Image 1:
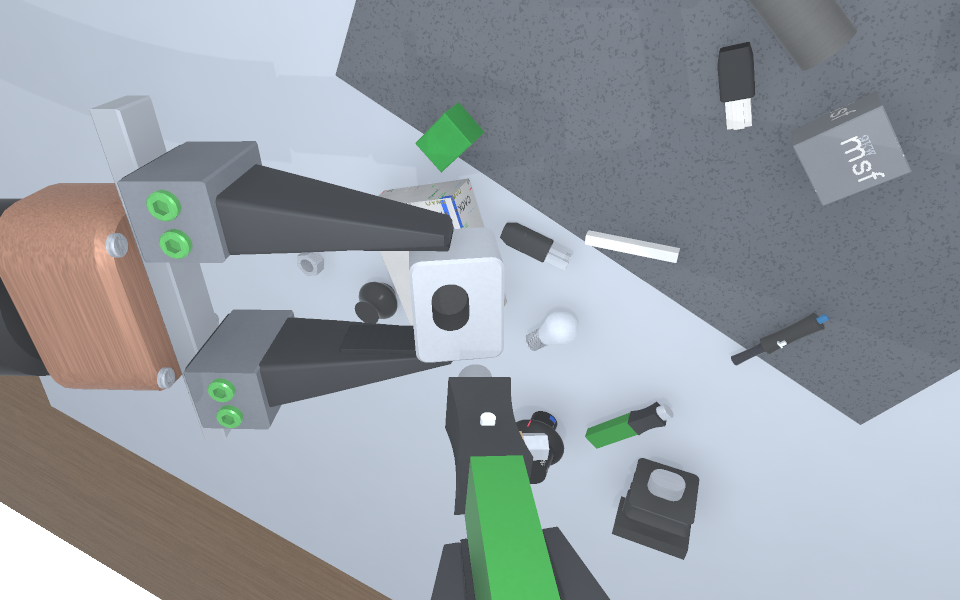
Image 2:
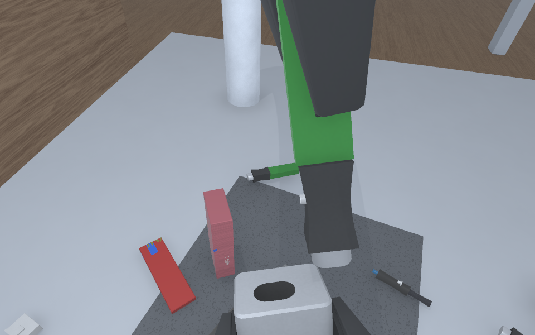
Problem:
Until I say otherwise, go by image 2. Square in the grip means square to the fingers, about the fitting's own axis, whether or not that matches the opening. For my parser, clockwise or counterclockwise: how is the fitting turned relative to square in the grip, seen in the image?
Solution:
clockwise
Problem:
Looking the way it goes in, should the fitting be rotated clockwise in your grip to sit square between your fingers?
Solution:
No
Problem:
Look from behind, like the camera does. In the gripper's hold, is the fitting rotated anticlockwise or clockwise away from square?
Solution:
It's rotated clockwise by 9.0 degrees.
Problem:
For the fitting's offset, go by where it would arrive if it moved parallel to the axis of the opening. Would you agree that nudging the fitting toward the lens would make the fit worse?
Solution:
No
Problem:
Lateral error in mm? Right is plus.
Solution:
17 mm
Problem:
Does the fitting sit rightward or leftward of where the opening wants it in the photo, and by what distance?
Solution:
Rightward, 17 mm
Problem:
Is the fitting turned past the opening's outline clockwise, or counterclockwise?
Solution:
clockwise
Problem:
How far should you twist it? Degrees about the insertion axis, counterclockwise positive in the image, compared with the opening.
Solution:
+5.9
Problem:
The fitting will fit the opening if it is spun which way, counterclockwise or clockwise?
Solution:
counterclockwise
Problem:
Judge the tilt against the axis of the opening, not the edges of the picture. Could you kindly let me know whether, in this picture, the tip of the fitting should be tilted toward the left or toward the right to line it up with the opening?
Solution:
The tip should be tilted toward the left.
